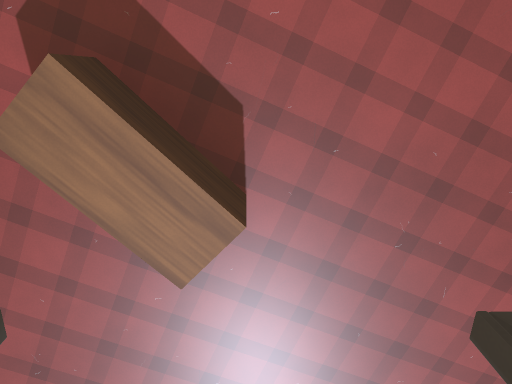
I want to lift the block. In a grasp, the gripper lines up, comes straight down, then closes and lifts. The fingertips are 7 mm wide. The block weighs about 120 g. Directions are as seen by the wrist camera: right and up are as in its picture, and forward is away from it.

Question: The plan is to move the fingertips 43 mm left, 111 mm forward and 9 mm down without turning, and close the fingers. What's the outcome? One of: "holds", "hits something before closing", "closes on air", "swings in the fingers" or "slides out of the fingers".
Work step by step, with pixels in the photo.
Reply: Open fingertips: (74, 259) and (255, 261)
Their height above the table: 30 mm
Way in: clear.
The fingers overlap it by 15 mm from their tips.
They meet a corner or a slope.
That's too steep for friction to hold.
Answer: slides out of the fingers
